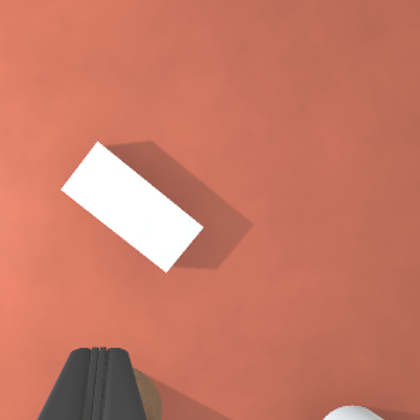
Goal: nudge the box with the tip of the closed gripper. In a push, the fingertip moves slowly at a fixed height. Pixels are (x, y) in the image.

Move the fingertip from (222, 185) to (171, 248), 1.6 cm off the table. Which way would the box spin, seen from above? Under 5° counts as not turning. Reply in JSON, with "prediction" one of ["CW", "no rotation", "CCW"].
{"prediction": "CW"}

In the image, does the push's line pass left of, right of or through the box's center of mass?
Right of it

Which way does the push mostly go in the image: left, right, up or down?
down
